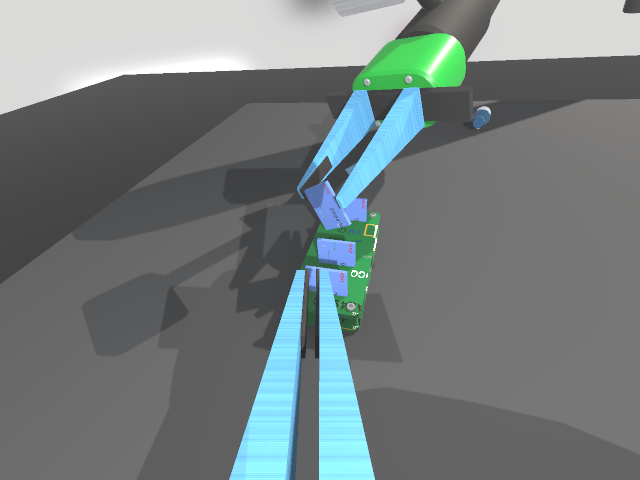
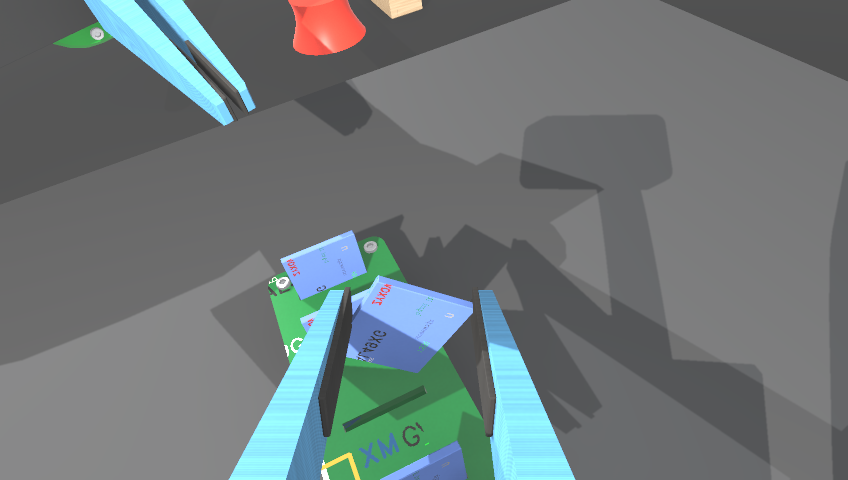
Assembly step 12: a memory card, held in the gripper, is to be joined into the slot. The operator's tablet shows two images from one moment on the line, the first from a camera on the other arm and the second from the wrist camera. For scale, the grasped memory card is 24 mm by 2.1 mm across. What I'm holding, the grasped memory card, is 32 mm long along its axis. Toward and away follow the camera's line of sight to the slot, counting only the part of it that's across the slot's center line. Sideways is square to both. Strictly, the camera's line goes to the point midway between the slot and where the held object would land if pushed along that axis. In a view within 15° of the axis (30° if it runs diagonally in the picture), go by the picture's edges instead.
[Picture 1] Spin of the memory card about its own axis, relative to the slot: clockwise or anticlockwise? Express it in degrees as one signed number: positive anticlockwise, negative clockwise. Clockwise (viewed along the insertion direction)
-24.0
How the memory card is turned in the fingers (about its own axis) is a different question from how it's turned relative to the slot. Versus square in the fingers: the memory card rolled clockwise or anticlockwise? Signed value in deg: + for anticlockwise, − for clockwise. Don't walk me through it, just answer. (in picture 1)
0.4
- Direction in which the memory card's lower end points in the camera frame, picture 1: [0.49, 0.83, 0.27]
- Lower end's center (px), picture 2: [376, 360]
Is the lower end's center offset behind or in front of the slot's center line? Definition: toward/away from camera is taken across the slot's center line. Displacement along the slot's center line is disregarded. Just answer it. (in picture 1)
In front
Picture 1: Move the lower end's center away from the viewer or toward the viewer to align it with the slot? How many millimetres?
Away, 5.1 mm
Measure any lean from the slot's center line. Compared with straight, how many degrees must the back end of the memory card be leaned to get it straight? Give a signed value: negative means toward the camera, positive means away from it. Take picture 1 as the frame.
-20.1°
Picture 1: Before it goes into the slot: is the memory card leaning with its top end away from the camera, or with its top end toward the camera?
away
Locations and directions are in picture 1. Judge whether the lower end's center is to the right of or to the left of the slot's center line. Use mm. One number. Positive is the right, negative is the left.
-3.9
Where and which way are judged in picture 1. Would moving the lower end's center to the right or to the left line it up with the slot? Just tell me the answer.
Right
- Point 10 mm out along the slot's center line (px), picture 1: [344, 228]
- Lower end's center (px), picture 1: [338, 227]
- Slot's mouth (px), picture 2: [385, 408]
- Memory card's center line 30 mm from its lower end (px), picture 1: [316, 188]
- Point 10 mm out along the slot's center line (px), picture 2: [378, 392]
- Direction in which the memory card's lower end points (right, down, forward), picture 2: [-0.43, 0.63, 0.65]
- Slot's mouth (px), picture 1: [344, 239]
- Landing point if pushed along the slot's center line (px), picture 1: [339, 244]
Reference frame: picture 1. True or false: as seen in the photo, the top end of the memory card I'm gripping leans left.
True
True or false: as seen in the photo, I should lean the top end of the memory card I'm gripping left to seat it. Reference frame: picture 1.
False
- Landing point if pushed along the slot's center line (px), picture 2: [386, 386]
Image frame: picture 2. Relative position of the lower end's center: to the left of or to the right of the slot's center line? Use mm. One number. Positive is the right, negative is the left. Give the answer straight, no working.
2.6
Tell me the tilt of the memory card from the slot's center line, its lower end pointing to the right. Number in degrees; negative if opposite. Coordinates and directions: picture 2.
-30.1
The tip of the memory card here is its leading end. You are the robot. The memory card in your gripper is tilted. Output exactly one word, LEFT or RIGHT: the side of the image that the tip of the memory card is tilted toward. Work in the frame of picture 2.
LEFT
